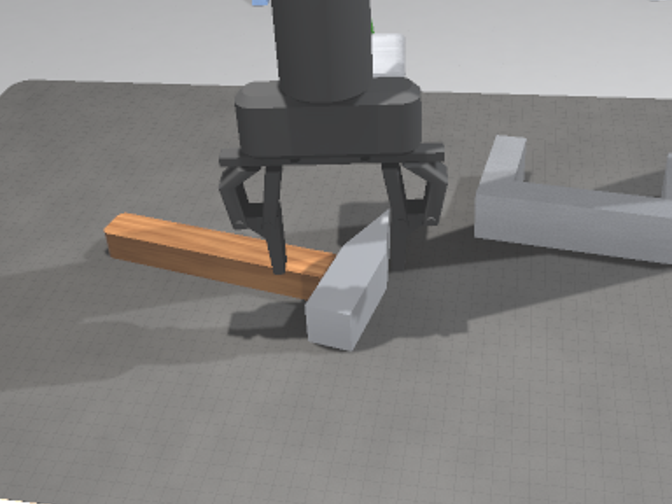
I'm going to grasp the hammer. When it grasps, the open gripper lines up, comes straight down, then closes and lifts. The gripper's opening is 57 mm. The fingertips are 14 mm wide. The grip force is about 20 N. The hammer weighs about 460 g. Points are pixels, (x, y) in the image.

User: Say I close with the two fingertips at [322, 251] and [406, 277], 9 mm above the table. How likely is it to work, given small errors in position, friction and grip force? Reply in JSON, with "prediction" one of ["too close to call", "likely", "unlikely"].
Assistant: {"prediction": "likely"}
